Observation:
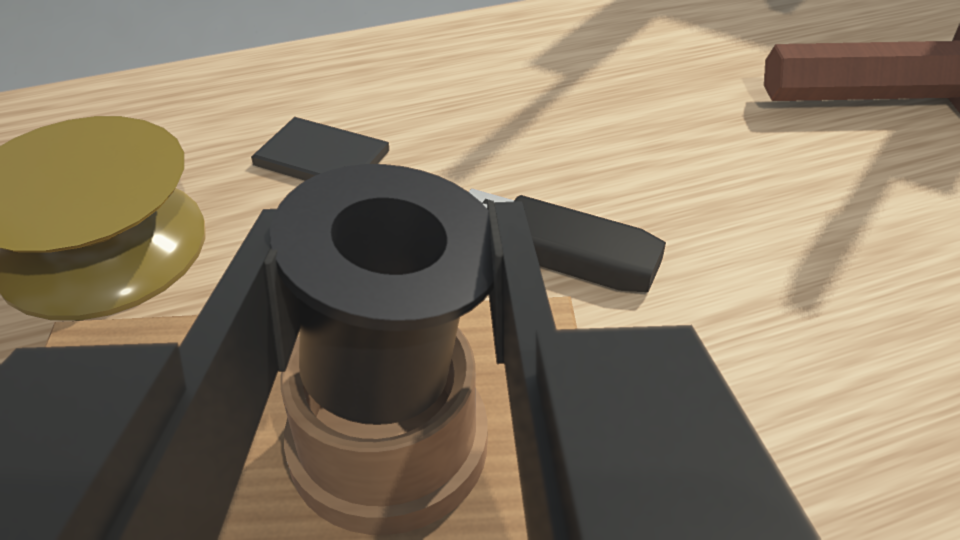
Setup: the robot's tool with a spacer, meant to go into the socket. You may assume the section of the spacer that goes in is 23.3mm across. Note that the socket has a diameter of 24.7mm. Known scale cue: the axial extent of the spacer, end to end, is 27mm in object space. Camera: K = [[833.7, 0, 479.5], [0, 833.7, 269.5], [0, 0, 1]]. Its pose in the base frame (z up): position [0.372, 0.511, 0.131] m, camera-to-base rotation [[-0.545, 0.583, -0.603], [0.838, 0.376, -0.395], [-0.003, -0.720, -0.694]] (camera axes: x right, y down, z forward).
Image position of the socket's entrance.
[378, 368]
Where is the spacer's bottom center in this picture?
[374, 363]
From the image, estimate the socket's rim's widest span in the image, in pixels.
153 px
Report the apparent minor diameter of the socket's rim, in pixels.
117 px
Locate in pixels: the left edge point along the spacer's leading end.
[299, 367]
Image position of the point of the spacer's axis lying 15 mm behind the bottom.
[382, 297]
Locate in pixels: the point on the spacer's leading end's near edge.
[382, 424]
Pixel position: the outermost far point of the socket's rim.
[370, 313]
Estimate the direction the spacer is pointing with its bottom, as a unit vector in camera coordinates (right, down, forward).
[-0.16, 0.72, 0.68]
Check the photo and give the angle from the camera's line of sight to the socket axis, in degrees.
40°
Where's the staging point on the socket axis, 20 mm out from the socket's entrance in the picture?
[366, 280]
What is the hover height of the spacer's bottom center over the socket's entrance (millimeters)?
4 mm
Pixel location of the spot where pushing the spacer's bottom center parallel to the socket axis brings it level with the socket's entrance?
[376, 378]
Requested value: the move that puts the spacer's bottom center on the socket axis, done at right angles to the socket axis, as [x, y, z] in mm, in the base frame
[-1.9, -1.2, 0.0]
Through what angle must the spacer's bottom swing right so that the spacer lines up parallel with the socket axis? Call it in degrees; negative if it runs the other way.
9
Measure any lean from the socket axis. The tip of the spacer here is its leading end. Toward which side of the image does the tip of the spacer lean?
Left
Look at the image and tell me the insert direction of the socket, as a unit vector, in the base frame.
[0.00, 0.00, -1.00]
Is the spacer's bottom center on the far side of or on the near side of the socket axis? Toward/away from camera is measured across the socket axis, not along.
Near side
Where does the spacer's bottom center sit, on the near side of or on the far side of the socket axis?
Near side
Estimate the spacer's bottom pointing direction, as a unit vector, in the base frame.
[0.10, -0.13, -0.99]
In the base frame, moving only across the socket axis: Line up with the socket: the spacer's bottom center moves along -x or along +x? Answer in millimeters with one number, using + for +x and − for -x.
-2
